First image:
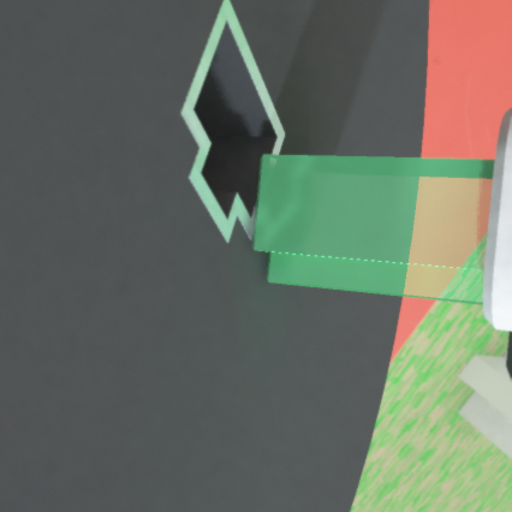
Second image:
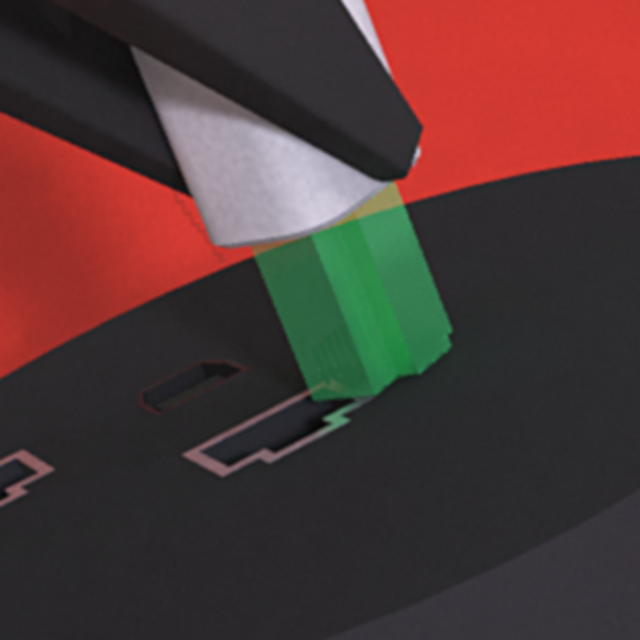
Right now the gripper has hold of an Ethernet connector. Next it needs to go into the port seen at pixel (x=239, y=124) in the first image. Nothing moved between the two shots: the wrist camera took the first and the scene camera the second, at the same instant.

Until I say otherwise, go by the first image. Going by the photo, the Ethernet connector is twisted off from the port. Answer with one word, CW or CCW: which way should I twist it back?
CW
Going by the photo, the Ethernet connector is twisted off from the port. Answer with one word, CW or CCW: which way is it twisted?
CCW
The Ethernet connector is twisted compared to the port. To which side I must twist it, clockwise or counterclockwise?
Clockwise
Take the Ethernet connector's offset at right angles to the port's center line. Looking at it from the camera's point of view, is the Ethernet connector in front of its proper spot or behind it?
behind
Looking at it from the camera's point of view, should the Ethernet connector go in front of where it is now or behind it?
front
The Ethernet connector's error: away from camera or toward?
Away from the camera.
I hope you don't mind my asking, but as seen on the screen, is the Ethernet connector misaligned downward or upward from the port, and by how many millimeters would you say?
Downward, 5.7 mm
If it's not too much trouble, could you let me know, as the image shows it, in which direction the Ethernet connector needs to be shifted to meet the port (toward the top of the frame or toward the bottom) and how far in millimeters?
Toward the top of the frame, 5.7 mm
